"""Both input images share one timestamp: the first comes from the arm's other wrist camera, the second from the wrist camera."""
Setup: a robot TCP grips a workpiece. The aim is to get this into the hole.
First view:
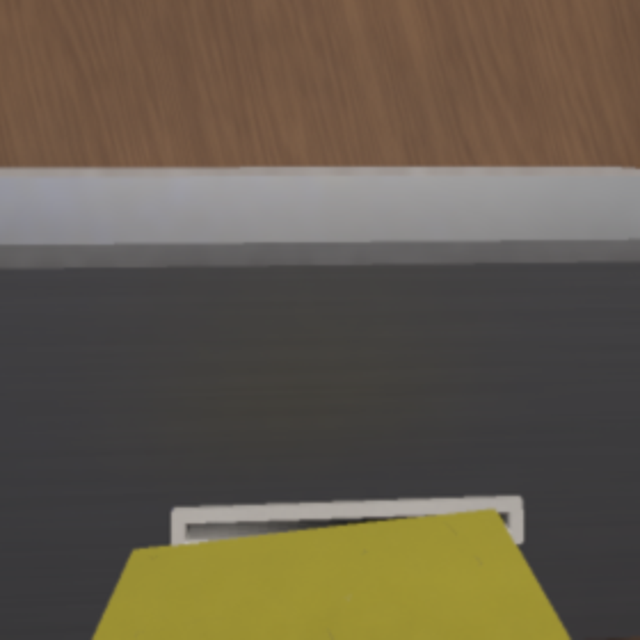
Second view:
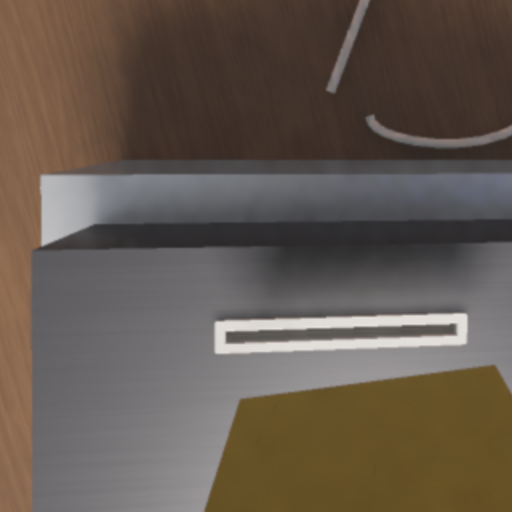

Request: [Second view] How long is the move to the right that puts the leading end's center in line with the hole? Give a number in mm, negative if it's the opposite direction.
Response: -6
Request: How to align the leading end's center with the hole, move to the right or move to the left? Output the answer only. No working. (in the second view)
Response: Left
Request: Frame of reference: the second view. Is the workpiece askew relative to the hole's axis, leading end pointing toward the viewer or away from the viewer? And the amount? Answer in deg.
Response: Toward, 2°
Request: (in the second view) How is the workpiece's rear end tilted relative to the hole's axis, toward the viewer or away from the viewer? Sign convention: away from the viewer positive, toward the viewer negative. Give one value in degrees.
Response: 2
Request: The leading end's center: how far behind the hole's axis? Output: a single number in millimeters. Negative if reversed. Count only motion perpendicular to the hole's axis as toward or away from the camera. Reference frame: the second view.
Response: 6
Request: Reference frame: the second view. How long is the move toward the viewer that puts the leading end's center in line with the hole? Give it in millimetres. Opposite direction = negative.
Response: 6
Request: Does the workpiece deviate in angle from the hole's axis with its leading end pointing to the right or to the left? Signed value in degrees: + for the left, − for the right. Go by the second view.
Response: 1
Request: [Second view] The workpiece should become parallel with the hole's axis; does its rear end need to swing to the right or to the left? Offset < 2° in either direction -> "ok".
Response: ok
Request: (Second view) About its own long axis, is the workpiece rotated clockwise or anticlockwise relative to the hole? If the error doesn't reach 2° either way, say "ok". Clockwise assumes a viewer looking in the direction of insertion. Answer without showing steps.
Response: Anticlockwise
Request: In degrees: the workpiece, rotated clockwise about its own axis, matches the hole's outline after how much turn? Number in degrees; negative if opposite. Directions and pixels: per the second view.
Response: 5
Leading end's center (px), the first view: [317, 536]
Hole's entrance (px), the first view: [350, 527]
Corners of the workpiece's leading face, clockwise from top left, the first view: [133, 549], [494, 507], [496, 523], [134, 566]
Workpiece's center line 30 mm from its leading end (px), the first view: [321, 633]
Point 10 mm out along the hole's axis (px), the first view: [354, 553]
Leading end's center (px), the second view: [371, 386]
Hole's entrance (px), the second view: [344, 333]
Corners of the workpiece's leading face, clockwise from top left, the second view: [240, 398], [494, 364], [495, 374], [241, 409]
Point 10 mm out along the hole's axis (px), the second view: [343, 347]
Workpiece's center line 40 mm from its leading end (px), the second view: [384, 502]
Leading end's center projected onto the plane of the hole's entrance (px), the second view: [369, 356]
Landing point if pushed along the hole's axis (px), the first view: [314, 493]
